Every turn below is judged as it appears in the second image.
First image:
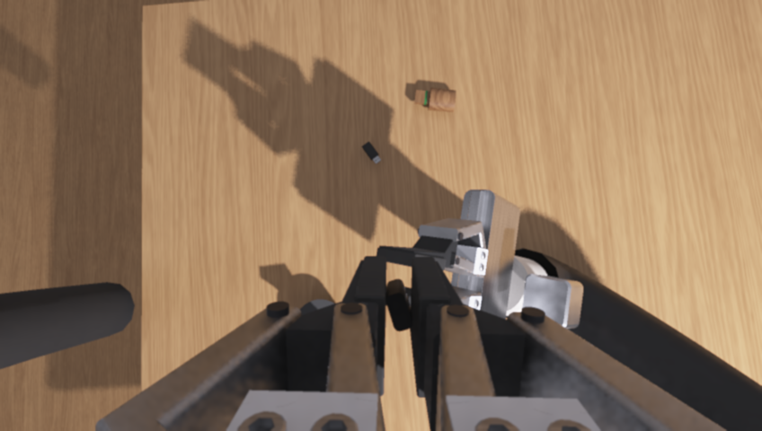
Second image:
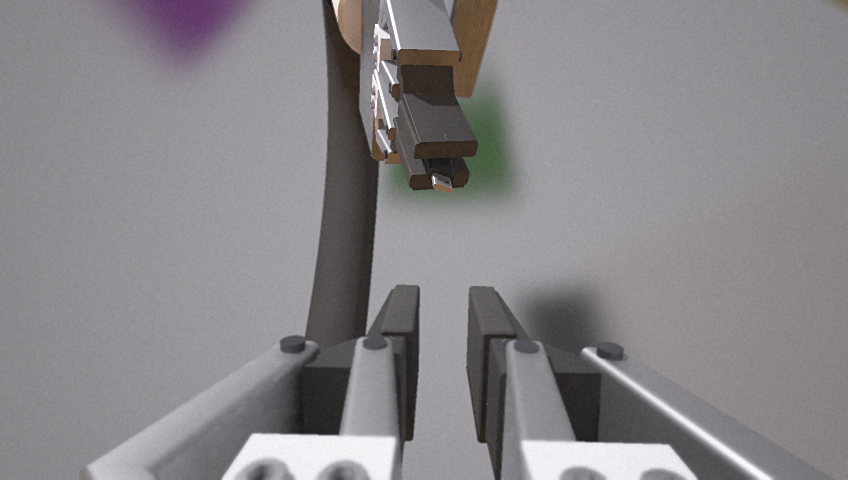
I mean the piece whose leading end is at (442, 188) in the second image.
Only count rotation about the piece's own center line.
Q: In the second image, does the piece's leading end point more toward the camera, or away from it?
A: toward
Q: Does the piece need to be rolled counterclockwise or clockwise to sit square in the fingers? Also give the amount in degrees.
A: counterclockwise, 18°
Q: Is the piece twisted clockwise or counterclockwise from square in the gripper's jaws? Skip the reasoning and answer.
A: clockwise
